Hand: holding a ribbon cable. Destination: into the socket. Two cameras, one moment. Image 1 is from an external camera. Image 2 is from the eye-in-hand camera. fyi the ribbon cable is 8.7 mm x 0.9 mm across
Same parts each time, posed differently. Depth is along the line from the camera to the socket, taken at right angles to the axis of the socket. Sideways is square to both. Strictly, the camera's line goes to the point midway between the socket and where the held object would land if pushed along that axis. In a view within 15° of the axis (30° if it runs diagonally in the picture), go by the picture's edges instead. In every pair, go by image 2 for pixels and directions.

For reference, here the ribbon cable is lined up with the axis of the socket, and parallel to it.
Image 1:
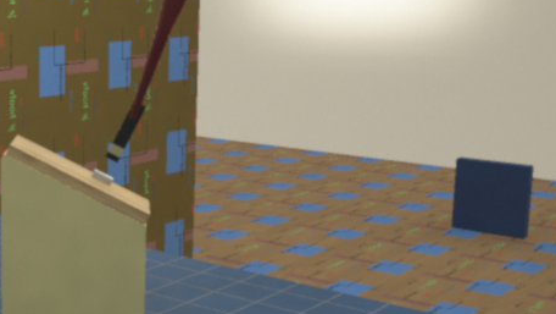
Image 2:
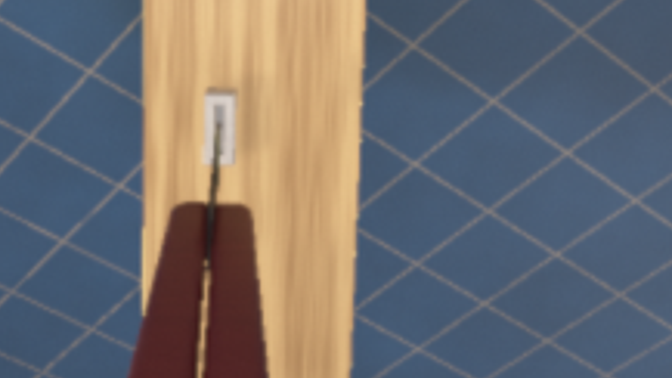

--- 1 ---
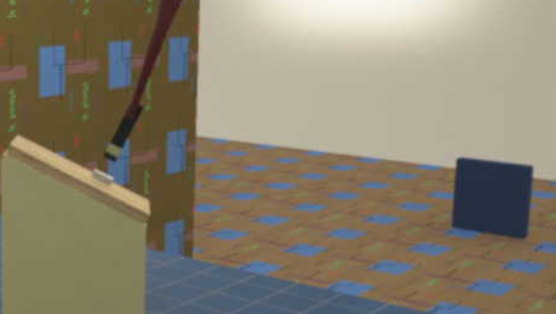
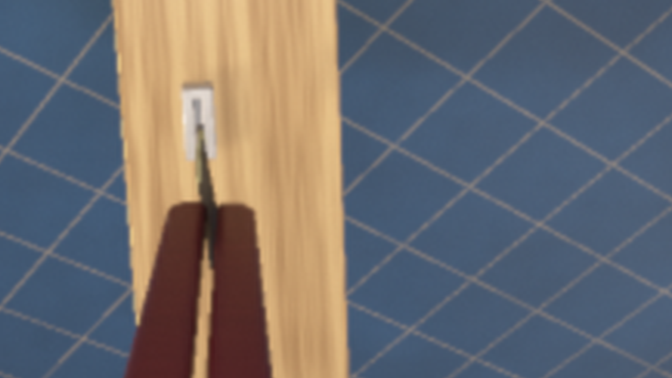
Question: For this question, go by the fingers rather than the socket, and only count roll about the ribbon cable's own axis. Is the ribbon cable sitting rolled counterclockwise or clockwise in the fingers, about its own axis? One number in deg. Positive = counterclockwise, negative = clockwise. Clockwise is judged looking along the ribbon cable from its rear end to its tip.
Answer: -2

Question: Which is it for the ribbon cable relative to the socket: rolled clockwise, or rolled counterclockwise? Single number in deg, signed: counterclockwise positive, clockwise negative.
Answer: -6

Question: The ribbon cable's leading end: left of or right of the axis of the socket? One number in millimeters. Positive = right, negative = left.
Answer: -0.2

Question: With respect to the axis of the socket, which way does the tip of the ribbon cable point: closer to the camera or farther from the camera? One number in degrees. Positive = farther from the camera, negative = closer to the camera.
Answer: 0
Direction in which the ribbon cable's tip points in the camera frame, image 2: [-0.10, -0.16, 0.98]

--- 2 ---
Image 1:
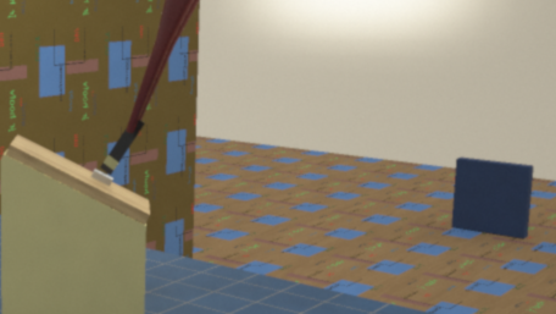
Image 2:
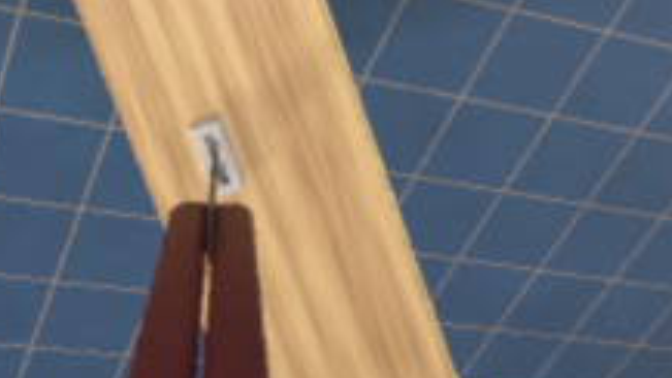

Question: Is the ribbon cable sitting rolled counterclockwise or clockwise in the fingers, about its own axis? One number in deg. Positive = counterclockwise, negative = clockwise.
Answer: 0

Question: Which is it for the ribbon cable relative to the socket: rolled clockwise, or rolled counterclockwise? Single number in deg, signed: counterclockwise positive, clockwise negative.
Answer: -21

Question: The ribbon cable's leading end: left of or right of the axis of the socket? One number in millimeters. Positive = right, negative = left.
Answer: -0.2

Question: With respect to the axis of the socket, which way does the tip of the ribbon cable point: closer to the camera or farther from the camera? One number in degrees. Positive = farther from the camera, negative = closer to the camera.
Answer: 7
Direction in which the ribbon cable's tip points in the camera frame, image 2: [-0.02, -0.07, 1.00]

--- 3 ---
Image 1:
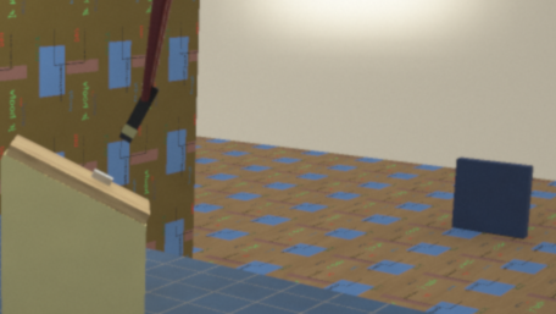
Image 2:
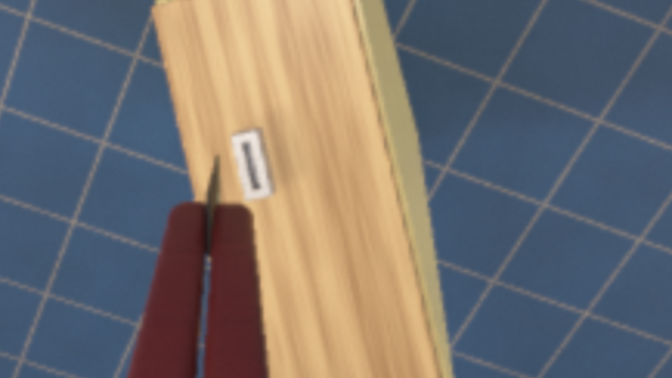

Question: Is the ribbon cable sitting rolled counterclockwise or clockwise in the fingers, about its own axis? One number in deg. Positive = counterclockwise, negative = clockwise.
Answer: 2

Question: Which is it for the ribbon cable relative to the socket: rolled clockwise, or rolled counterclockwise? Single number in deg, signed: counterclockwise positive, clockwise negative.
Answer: -12

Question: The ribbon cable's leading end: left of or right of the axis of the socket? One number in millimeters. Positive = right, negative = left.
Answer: -0.9

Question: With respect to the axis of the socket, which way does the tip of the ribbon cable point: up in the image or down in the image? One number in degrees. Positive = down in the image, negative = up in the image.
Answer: 3
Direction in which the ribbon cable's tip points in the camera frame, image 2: [-0.01, 0.03, 1.00]

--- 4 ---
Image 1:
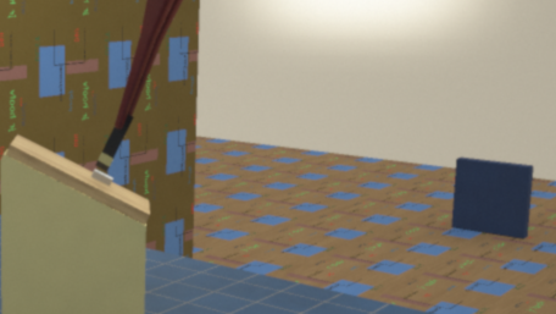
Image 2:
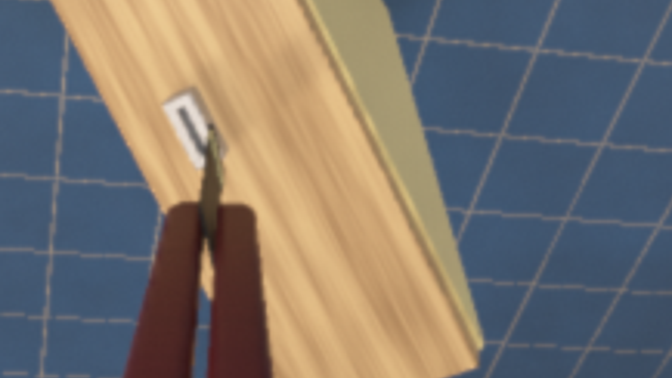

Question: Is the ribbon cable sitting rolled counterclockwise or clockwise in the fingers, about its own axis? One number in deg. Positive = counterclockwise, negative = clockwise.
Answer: 14

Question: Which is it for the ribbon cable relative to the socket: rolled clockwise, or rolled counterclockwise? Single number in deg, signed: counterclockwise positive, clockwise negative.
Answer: -14

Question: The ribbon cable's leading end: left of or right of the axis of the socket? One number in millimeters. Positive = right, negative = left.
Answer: 4.9

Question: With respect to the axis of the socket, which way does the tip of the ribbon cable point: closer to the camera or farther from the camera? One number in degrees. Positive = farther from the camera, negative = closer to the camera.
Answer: 7
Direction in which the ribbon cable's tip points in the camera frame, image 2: [-0.01, -0.17, 0.99]

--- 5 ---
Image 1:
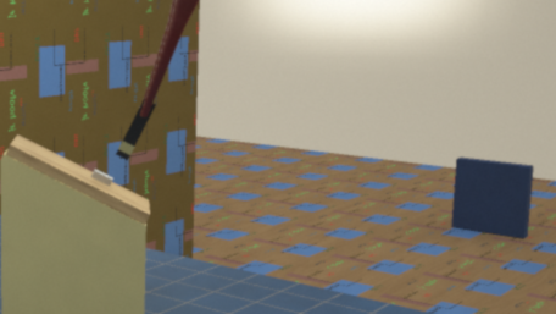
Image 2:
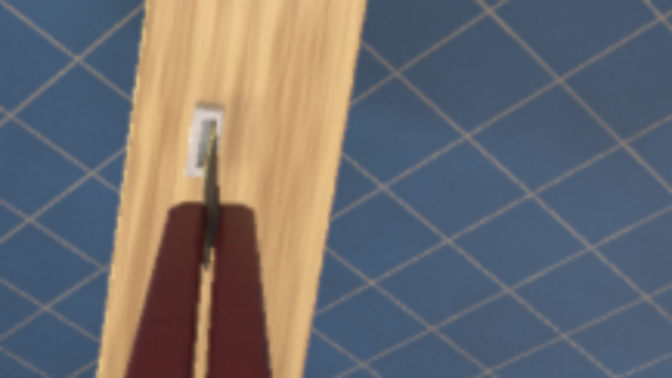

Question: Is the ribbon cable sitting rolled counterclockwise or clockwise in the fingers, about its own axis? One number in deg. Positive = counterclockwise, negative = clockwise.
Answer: -10

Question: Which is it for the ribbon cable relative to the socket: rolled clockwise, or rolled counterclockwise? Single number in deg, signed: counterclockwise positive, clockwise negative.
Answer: -2

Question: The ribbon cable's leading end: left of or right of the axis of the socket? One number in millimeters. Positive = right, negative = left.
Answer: 0.9

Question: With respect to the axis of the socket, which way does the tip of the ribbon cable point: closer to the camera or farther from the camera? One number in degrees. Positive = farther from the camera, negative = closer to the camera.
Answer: 0
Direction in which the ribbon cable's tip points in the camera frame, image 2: [-0.05, -0.19, 0.98]
